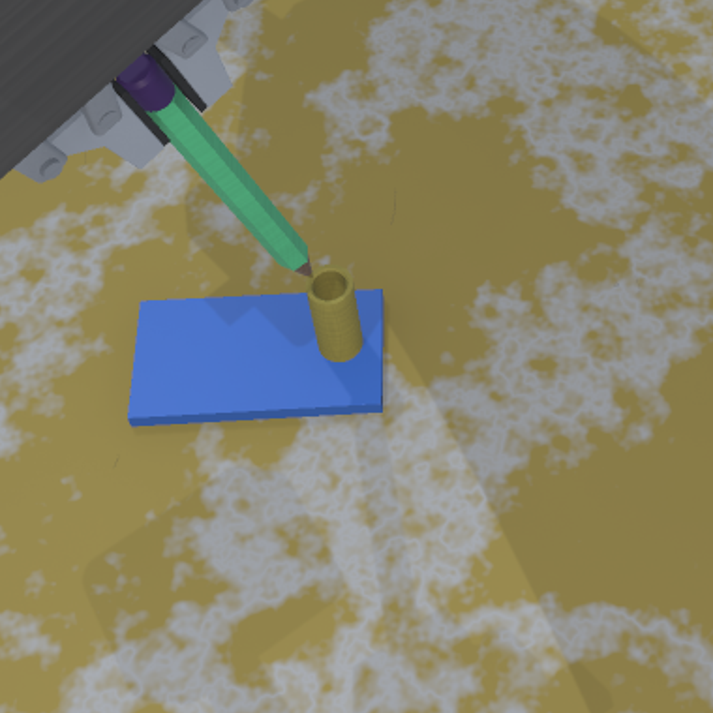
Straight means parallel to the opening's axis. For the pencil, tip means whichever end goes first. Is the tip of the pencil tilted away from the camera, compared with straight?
Yes

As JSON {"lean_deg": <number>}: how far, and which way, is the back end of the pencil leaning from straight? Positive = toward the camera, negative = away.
{"lean_deg": 8}

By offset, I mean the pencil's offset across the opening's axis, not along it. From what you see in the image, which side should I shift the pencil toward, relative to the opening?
The right

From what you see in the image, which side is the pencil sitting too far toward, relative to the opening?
The left

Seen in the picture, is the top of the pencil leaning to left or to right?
left

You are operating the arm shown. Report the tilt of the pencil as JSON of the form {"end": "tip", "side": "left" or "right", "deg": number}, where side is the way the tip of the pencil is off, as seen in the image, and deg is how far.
{"end": "tip", "side": "right", "deg": 12}

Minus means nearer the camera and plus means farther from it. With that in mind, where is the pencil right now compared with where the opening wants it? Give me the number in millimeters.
+4 mm

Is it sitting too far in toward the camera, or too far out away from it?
Too far out away from it
